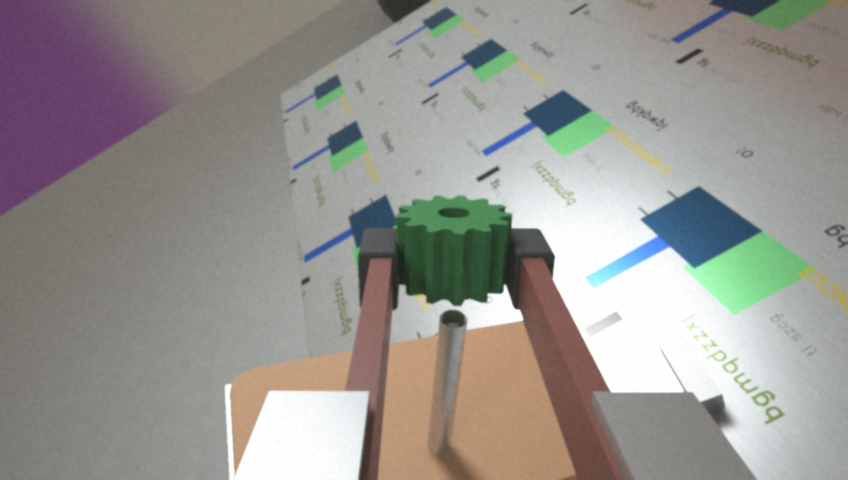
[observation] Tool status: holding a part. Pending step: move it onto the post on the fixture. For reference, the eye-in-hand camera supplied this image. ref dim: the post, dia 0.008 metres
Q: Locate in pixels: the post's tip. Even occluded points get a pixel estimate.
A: (453, 316)
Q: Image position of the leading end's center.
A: (452, 279)
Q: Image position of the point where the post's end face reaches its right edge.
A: (465, 317)
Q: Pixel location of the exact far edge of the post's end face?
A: (454, 309)
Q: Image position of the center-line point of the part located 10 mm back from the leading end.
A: (453, 246)
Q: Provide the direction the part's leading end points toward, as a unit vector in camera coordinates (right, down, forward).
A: [0.00, 0.93, 0.37]
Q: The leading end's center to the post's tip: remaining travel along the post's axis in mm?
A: 10.7 mm
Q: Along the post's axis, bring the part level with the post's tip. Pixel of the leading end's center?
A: (448, 310)
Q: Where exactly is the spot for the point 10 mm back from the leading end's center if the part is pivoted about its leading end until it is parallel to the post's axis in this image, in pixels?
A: (455, 248)
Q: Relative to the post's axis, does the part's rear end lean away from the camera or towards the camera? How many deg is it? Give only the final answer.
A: 8 degrees away
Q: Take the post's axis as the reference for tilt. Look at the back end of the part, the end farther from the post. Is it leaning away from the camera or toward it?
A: Away
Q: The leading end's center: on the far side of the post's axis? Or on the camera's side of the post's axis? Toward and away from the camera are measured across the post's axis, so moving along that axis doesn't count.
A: Far side
